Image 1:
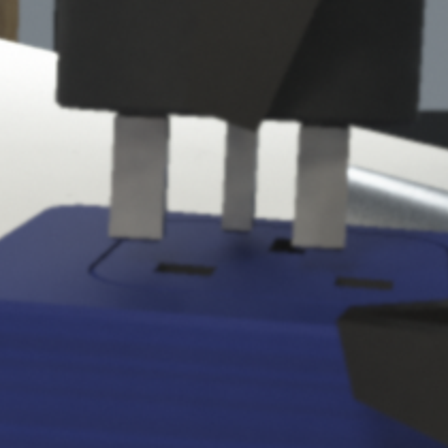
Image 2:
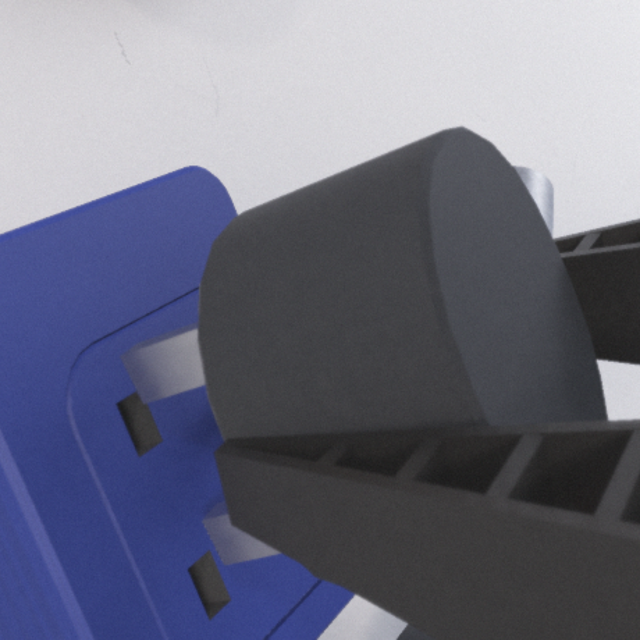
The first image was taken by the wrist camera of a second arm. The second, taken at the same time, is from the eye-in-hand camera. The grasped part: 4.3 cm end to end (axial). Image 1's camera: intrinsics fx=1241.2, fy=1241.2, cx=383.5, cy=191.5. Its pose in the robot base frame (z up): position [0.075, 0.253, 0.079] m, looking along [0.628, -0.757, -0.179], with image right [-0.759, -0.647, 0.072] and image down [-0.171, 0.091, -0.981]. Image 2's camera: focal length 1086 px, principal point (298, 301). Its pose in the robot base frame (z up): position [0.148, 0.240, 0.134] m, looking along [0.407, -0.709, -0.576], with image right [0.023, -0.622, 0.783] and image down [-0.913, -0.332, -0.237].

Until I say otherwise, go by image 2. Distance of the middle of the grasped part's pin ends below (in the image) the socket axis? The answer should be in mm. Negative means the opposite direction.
-6.3
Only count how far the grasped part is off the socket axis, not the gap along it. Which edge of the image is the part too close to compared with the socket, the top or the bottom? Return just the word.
top
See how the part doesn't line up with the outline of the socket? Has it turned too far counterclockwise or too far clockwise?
counterclockwise
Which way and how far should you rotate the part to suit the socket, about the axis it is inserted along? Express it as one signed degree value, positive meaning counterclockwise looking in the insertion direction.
-4°
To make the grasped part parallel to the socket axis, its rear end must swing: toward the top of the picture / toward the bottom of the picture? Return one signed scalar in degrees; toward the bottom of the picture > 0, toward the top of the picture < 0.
3
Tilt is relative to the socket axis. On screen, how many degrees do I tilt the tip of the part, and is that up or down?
3°, up
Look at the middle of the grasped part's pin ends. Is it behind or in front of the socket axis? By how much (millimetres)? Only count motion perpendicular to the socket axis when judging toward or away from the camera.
In front, 1.8 mm
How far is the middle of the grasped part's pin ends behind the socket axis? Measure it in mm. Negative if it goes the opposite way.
-1.8
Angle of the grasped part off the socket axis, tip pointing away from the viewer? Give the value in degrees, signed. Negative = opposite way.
-6
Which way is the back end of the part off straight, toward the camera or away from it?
Away from the camera, by 6°.
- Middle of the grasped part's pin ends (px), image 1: (234, 236)
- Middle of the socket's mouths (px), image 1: (283, 258)
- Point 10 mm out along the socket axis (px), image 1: (287, 182)
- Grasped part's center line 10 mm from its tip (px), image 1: (237, 159)
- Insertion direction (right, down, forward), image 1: [-0.07, 0.98, 0.18]
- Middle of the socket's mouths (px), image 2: (218, 470)
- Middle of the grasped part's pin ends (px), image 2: (213, 420)
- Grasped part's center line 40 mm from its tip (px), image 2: (503, 334)
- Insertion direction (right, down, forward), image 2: [-0.78, 0.24, 0.58]
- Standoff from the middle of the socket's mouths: 2.5 mm
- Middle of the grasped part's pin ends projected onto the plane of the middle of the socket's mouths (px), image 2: (199, 424)
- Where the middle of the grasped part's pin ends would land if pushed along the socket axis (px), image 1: (233, 254)
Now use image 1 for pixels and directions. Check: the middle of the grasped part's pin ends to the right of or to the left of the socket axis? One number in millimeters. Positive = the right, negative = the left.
-6.5
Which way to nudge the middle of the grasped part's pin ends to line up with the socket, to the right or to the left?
Right
